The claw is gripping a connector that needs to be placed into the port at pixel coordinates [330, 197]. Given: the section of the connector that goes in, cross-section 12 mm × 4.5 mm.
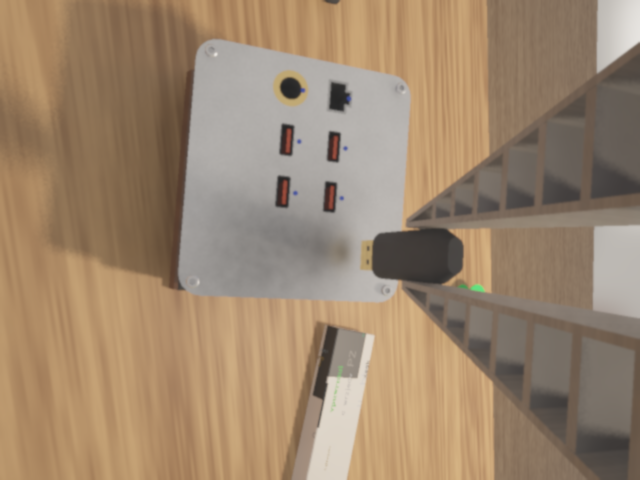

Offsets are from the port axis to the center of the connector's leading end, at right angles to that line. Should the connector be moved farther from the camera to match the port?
No
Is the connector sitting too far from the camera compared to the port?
Yes
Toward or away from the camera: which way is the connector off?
Away from the camera
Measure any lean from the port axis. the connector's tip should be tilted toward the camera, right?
no
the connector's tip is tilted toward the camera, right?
yes
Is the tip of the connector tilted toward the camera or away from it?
toward
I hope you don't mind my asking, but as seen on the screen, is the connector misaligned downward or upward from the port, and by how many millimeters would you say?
Downward, 25.6 mm
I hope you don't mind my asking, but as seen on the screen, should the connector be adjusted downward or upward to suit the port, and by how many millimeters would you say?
Upward, 25.6 mm
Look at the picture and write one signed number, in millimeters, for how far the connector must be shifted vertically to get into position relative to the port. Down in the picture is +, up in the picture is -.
-25.6 mm
